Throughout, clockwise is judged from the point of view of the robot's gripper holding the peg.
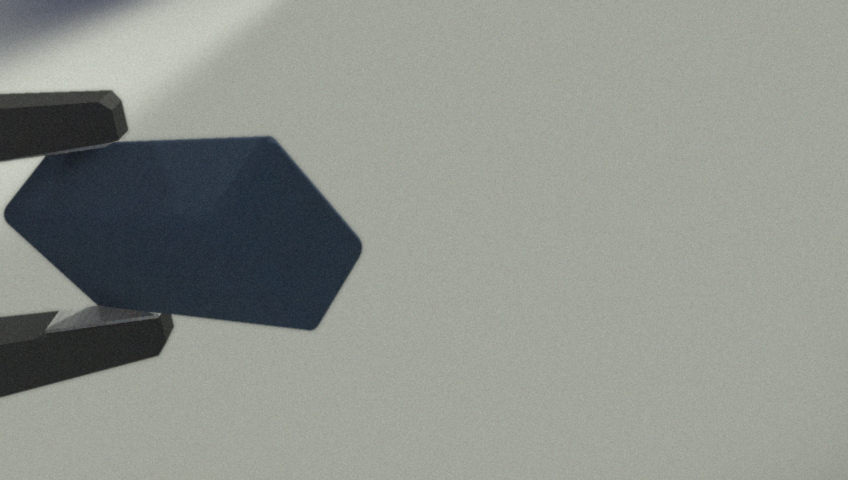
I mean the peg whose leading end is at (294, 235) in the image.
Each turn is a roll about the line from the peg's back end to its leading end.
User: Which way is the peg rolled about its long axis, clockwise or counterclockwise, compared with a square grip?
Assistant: clockwise

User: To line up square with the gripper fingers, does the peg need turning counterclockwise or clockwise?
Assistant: counterclockwise
